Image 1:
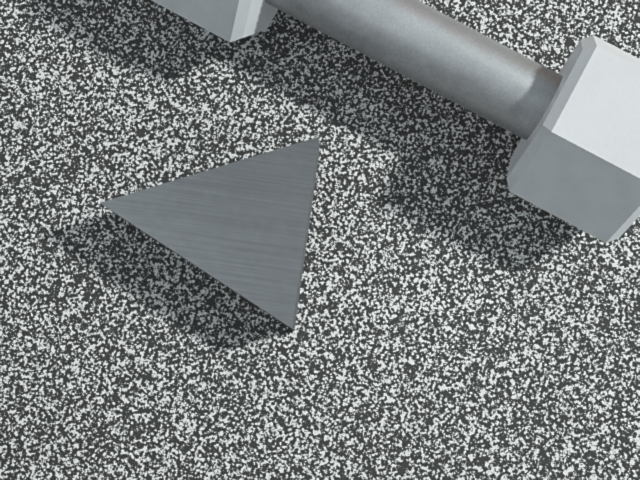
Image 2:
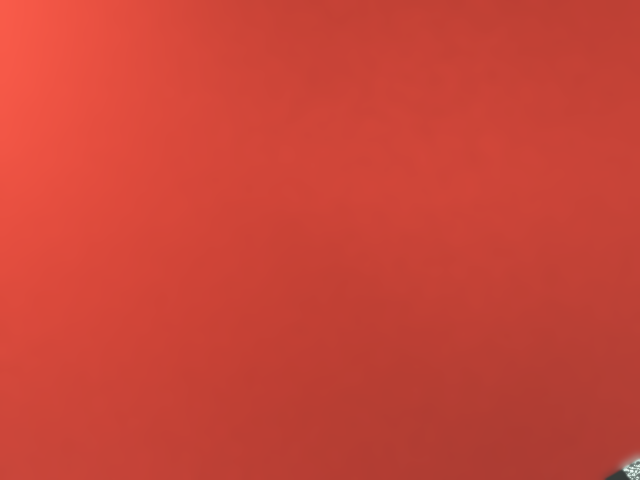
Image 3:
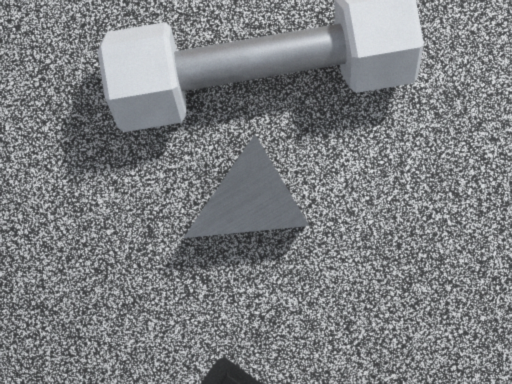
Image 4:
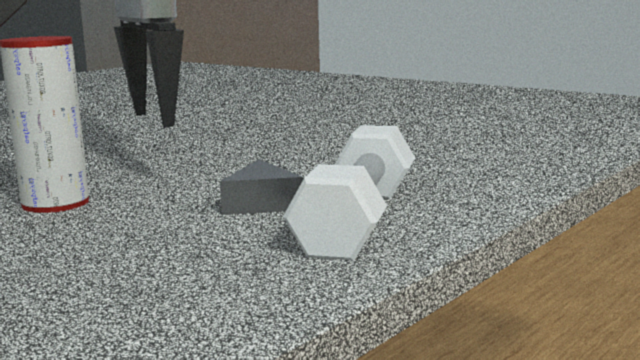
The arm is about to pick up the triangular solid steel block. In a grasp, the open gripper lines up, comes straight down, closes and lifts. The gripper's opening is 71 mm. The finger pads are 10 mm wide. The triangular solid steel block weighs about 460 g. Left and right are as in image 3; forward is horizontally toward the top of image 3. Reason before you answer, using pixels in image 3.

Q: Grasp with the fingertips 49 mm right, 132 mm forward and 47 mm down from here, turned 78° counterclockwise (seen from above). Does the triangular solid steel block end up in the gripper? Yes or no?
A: Open fingertips: [237, 144] and [315, 227]
Their height above the table: 9 mm
Way in: clear.
The fingers overlap it by 18 mm from their tips.
Width at the pads: 60 mm
Once gripped, the pads press on it about 5° from head-on.
Weight: about 460 g
Center of mass: [249, 199], 20 mm horizontally from the middle of where it's gripped
The pads can hold that.
Answer: Yes
